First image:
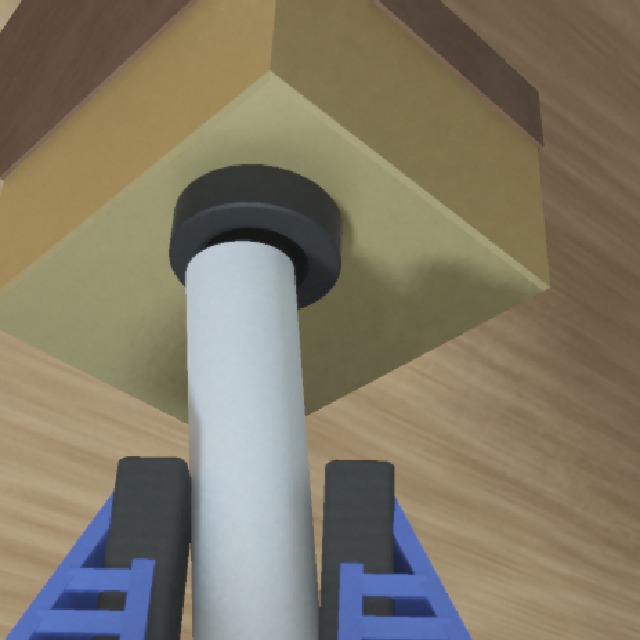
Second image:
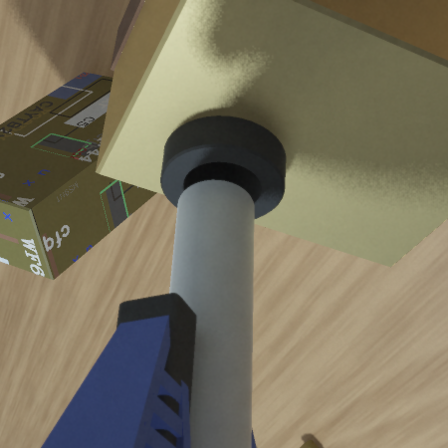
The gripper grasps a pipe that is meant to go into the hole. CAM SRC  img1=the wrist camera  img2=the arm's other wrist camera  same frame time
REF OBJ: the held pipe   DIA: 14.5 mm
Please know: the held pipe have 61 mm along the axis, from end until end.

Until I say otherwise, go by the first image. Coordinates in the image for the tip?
(240, 274)

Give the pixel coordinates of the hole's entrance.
(255, 264)

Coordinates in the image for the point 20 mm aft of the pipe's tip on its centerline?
(246, 404)

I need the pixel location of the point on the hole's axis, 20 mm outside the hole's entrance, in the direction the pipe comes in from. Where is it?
(244, 385)

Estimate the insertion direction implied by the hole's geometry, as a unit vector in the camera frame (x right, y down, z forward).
[0.03, -0.83, 0.55]

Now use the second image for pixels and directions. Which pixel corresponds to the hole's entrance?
(222, 187)

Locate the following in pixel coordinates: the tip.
(216, 207)

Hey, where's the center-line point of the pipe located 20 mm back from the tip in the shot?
(211, 290)

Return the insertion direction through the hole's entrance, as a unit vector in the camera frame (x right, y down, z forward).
[0.05, -0.85, 0.53]

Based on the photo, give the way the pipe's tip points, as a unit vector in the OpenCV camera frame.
[0.01, -0.78, 0.63]

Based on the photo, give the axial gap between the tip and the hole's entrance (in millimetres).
3

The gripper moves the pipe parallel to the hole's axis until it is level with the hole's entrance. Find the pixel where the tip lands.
(217, 194)

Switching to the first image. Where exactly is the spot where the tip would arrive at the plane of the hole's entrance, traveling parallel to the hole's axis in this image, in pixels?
(242, 255)

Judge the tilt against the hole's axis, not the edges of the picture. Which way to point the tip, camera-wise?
Away from the camera.

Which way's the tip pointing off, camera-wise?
Toward the camera.

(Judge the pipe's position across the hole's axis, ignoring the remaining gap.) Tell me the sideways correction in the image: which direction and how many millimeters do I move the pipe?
Right, 2 mm

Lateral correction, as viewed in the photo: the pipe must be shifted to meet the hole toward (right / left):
Right

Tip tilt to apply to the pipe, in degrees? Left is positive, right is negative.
-7°

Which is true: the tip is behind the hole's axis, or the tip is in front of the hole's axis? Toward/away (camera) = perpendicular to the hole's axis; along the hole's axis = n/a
In front

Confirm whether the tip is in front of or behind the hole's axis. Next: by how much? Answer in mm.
1 mm in front

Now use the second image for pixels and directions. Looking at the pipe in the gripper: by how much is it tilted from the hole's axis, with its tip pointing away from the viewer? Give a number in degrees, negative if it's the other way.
7

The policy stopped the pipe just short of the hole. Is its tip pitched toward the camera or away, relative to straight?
Its tip is pitched away from the camera.
